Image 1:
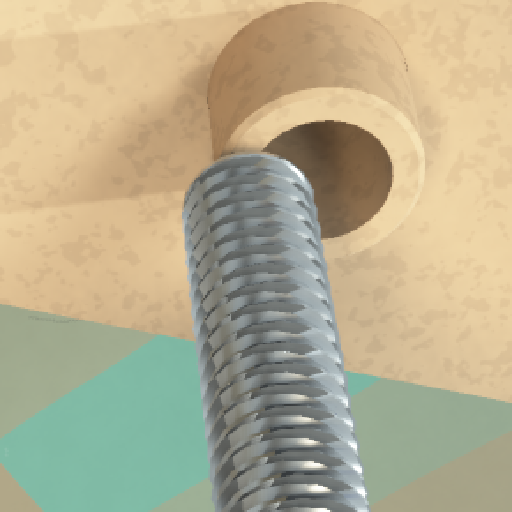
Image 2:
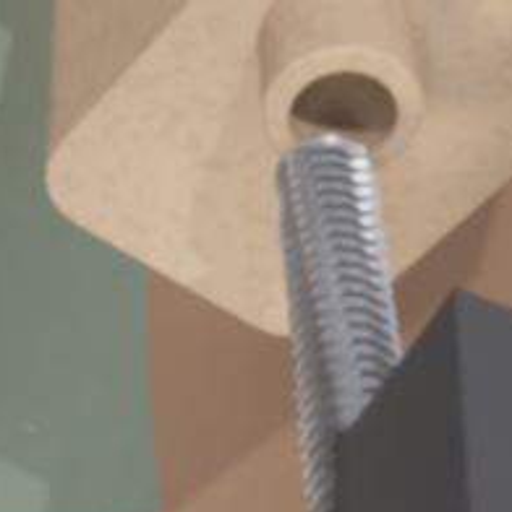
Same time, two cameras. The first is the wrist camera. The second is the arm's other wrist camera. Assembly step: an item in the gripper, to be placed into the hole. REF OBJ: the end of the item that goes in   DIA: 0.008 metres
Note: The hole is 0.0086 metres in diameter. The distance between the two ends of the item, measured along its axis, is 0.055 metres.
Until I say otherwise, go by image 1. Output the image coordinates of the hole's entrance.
(320,181)
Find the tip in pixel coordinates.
(246,202)
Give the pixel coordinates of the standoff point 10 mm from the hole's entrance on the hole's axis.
(336,287)
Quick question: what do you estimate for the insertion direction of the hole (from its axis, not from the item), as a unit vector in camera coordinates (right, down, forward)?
[0.00, -0.74, 0.68]
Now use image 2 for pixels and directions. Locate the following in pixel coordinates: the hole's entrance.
(343,116)
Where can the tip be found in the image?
(323,171)
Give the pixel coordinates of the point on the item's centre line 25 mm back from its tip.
(351,395)
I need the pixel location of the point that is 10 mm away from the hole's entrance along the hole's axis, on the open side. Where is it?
(351,201)
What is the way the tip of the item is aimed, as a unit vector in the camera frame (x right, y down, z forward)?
[-0.05, -0.78, 0.62]
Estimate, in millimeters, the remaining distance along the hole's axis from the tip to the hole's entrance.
1.3 mm
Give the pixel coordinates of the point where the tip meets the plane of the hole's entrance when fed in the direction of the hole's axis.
(322,160)
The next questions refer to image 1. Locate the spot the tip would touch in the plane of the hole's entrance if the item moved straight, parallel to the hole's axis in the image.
(245,188)
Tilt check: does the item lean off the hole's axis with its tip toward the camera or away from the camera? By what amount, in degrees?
Toward, 0.9 degrees
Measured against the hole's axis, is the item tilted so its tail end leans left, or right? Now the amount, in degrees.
Right, 1.5 degrees
